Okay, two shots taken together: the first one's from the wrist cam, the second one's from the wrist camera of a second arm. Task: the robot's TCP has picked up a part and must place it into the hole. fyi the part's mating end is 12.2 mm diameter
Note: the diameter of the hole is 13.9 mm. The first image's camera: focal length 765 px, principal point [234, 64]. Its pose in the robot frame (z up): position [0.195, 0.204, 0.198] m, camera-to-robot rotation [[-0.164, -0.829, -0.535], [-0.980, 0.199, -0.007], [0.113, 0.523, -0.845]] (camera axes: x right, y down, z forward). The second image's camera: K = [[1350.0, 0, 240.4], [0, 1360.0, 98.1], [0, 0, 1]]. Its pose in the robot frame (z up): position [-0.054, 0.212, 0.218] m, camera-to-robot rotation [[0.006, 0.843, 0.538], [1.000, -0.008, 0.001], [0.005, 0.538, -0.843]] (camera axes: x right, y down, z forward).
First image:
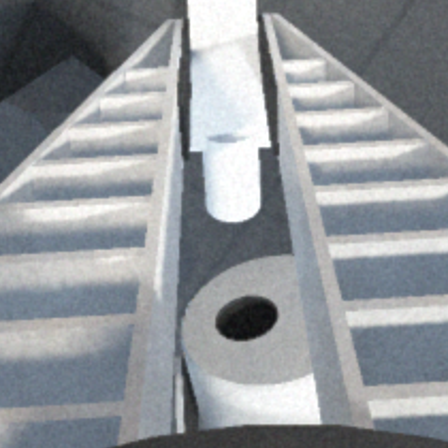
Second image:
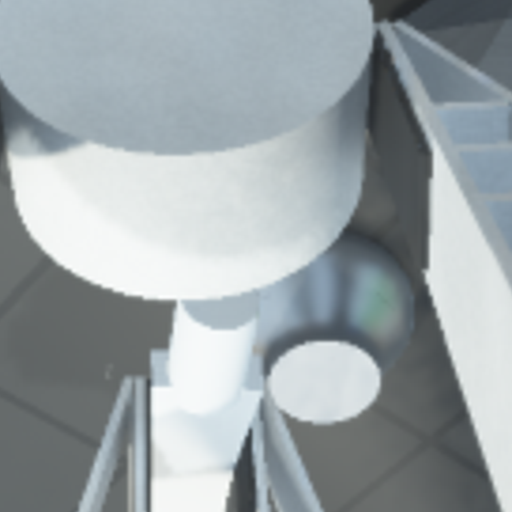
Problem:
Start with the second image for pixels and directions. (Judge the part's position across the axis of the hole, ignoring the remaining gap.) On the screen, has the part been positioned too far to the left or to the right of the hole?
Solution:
It has been positioned too far to the left.

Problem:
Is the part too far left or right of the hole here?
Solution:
left

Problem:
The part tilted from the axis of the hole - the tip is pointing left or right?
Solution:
Right

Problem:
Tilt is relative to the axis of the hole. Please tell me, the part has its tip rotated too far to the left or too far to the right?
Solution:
Too far to the right.

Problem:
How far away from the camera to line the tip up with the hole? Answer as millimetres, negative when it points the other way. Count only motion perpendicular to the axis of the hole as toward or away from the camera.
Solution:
-2

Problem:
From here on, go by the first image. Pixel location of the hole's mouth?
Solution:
[246, 317]

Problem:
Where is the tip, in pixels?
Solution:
[233, 206]

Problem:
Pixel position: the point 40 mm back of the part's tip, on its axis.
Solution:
[224, 42]

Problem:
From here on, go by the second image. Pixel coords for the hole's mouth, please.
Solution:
[235, 165]

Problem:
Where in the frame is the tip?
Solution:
[220, 298]

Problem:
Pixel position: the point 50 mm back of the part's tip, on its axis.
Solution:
[185, 491]

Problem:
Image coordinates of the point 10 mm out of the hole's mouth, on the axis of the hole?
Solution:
[236, 218]

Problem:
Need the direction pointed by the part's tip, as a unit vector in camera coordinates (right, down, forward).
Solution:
[0.13, -0.75, -0.65]

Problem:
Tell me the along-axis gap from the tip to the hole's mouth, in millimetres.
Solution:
30 mm

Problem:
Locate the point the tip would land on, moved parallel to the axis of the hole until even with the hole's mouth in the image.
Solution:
[216, 151]

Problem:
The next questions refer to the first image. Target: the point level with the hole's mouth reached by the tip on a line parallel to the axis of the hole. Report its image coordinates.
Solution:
[255, 308]

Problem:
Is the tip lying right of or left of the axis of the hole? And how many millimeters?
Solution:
Right, 3 mm

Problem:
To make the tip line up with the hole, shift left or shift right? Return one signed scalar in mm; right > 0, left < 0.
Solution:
-3
